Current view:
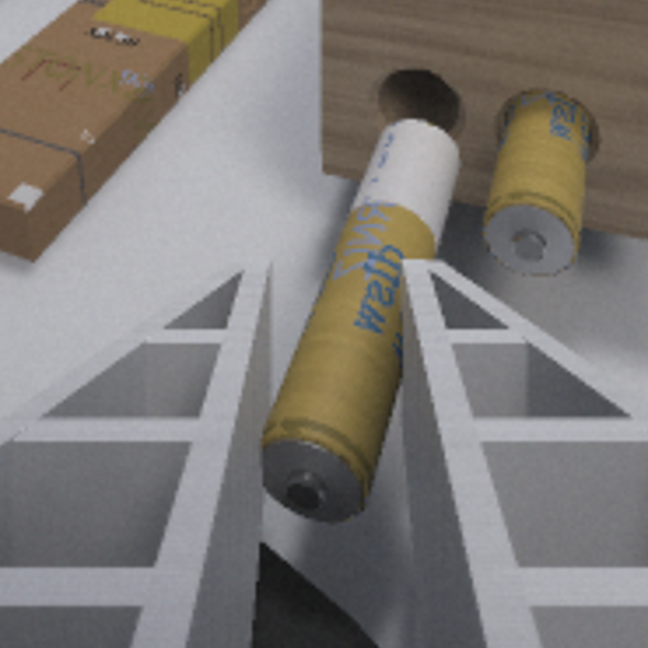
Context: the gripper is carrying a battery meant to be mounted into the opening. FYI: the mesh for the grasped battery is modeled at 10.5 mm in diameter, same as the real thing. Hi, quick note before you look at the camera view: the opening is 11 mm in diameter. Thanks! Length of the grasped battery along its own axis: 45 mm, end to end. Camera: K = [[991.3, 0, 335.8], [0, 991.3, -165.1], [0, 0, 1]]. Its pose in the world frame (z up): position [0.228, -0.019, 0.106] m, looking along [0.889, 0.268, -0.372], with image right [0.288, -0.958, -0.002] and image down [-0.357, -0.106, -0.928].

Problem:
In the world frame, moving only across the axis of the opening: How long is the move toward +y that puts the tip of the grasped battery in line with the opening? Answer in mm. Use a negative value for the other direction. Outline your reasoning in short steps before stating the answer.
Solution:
Move to the right ≈ -2.2 mm, along [0.00, -0.97, -0.24]
Move away from the viewer ≈ -1.0 mm, along [0.00, 0.24, -0.97]
y: -2.2 × -0.97 + -1.0 × 0.24 = 1.9 mm
Final answer: 1.9
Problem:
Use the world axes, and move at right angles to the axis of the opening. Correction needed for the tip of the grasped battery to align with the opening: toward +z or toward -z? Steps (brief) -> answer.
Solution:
Move to the right ≈ -2.2 mm, along [0.00, -0.97, -0.24]
Move away from the viewer ≈ -1.0 mm, along [0.00, 0.24, -0.97]
z: -2.2 × -0.24 + -1.0 × -0.97 = 1.5 mm
Final answer: +z
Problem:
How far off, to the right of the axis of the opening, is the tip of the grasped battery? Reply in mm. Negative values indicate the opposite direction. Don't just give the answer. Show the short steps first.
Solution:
Tip at (419, 152), opening at (416, 109)
Gap along the axis ≈ 6.4 mm
Pushed straight in, it lands at (430, 121)
Its miss has a component of 16.8 px to the right
Scale that way ≈ 7.76 px/mm
Offset = 16.8 / 7.76 = 2.2 mm
Final answer: 2.2
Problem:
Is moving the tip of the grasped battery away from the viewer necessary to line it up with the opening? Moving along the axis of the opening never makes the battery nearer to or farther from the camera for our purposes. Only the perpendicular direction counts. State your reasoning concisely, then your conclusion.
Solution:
Tip at (419, 152), opening at (416, 109)
Gap along the axis ≈ 6.4 mm
Pushed straight in, it lands at (430, 121)
Its miss has a component of 6.1 px away from the viewer
Scale that way ≈ 6.11 px/mm
Offset = 6.1 / 6.11 = 1.0 mm
Final answer: No
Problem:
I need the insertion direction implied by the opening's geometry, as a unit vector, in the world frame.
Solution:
[1.00, 0.00, 0.00]
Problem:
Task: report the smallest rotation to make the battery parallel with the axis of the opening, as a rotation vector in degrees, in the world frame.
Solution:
[0, 0, 0]
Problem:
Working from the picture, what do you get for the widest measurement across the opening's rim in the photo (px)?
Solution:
85 px
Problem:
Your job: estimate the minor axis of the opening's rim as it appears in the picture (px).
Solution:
67 px
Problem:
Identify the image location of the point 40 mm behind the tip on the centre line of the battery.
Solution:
(322, 440)
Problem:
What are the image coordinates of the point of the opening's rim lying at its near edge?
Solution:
(427, 76)
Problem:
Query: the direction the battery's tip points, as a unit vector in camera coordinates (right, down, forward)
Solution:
[0.29, -0.36, 0.89]
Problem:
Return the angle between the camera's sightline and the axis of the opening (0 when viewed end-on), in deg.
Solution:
39 degrees
